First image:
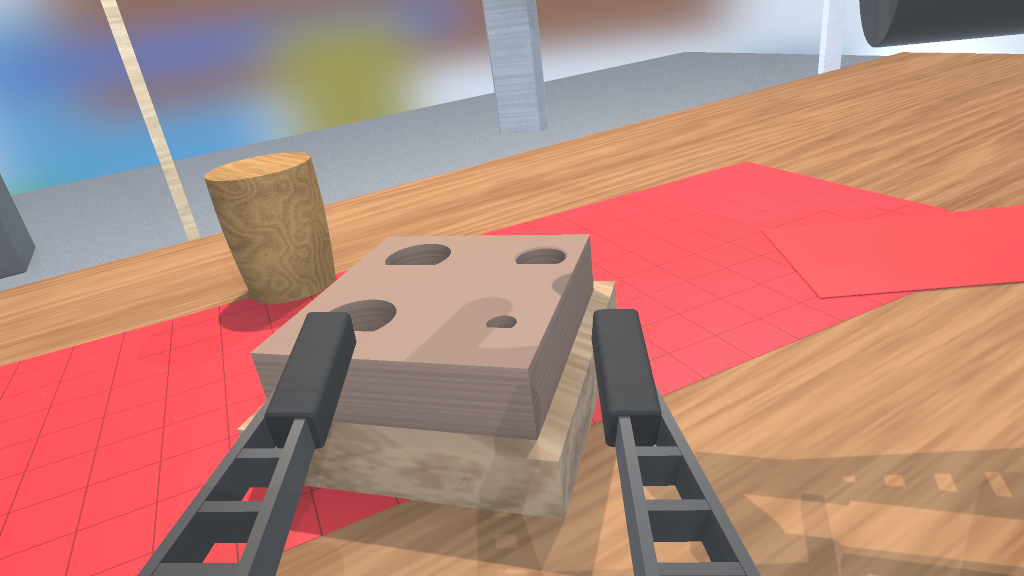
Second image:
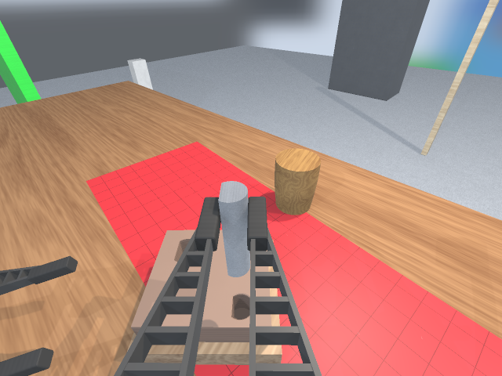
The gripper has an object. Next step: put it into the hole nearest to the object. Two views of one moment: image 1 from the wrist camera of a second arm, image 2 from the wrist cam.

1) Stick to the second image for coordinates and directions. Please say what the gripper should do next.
Shift the object 1.0 mm toward the viewer. Then slide it straight in.
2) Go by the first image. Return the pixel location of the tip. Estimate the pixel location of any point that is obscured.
(524, 129)
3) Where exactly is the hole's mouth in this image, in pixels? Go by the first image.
(540, 256)
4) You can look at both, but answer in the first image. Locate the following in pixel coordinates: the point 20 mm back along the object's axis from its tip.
(517, 75)
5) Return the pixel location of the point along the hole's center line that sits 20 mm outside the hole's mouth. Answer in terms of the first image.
(535, 211)
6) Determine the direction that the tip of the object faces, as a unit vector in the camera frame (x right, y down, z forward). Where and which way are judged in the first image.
[0.13, 0.89, 0.43]
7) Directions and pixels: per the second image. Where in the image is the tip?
(236, 265)
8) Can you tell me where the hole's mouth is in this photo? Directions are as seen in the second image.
(240, 305)
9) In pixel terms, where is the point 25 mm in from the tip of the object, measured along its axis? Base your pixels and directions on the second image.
(234, 240)
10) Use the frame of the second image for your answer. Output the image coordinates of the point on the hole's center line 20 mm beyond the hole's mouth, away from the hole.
(239, 292)
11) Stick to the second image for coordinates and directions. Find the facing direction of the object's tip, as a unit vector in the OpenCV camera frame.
[0.02, 0.80, 0.60]
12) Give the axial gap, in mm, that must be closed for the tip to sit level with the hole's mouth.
52.7 mm
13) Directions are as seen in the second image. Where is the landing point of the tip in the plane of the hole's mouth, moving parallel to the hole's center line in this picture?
(240, 304)
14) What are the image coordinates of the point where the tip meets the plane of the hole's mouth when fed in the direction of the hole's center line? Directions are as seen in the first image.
(538, 256)
